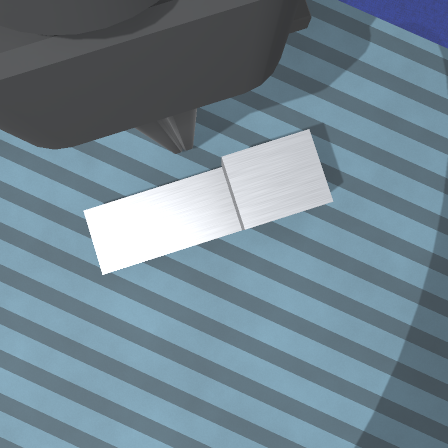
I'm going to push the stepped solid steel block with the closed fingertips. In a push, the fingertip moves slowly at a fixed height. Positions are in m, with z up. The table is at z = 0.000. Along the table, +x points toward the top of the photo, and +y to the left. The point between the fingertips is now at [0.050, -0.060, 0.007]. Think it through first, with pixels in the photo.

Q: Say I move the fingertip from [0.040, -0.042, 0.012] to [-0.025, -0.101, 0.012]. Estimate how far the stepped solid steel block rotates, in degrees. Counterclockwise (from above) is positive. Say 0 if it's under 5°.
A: Center of mass: [225, 200]
Path: [154, 155] to [241, 252]
Looking along the push, its line passes 0.015 m right of the center of mass.
Pushing on the right turns it counterclockwise.
Answer: 50
